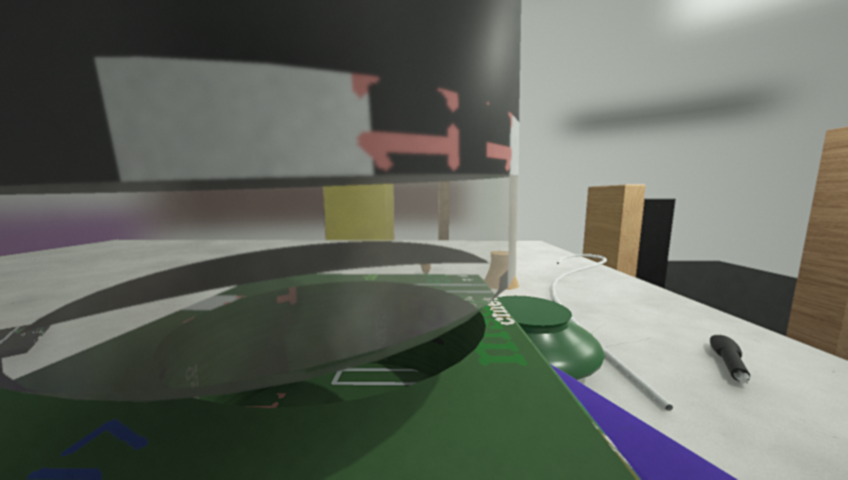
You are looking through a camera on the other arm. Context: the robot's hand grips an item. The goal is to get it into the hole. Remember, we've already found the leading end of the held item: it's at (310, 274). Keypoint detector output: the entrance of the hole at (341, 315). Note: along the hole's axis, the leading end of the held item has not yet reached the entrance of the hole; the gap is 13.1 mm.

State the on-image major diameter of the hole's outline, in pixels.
334
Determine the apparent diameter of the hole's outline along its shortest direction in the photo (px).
120
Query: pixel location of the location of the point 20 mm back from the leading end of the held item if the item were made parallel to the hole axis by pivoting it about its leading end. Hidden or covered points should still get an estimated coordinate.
(304, 138)
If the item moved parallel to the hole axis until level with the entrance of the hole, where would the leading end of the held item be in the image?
(313, 355)
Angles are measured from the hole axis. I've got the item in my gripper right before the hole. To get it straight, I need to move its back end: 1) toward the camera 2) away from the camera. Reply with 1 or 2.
2
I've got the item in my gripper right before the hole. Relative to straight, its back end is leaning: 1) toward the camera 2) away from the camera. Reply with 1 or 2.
1
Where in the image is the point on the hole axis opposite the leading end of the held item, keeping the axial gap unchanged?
(339, 255)
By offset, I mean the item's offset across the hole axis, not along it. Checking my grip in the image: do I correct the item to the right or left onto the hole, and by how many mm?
Right, 5.0 mm
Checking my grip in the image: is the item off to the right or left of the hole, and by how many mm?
Left, 5.0 mm
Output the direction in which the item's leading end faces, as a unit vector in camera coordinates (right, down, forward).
[0.04, 0.98, 0.18]
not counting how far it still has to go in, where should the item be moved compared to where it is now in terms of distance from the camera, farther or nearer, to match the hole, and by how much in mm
farther, 17.4 mm
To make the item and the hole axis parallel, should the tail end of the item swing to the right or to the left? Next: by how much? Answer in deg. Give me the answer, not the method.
3° right
